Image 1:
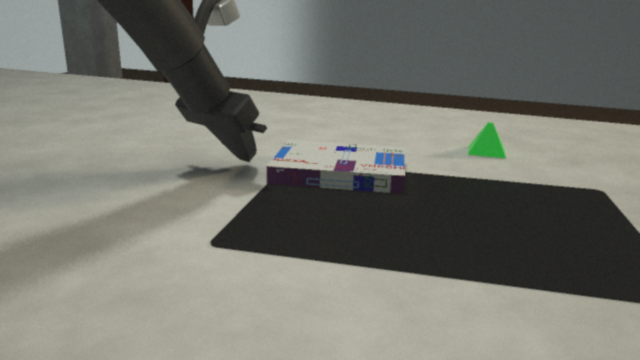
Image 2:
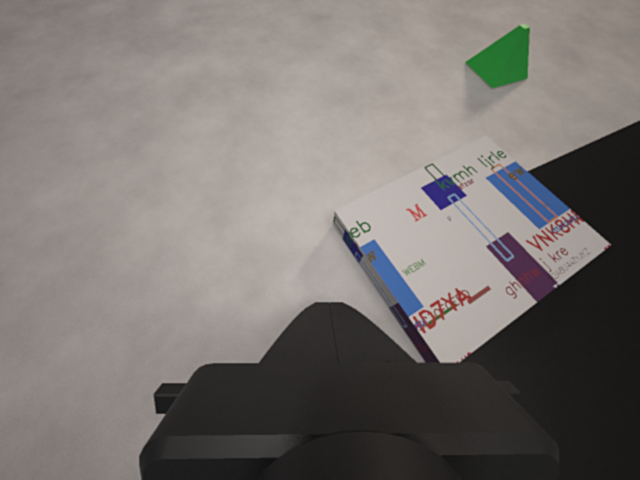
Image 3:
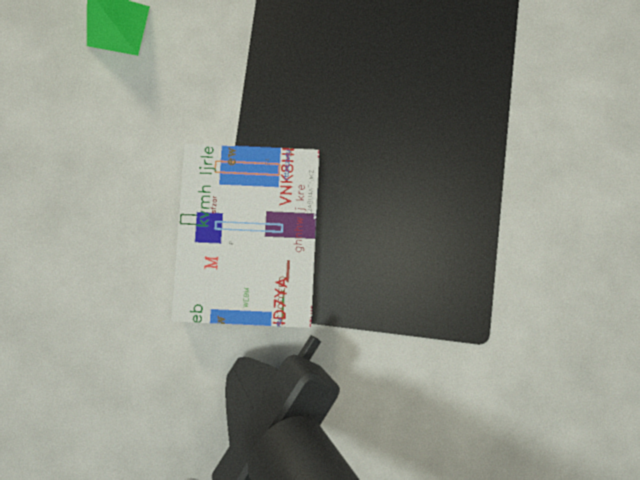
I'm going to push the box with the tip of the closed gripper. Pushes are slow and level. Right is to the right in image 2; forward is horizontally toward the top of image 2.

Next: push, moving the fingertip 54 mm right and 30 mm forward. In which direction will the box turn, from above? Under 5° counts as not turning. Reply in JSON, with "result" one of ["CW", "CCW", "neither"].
{"result": "neither"}

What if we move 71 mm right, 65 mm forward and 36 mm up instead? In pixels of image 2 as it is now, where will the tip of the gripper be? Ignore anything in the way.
(447, 193)

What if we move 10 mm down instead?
(327, 314)
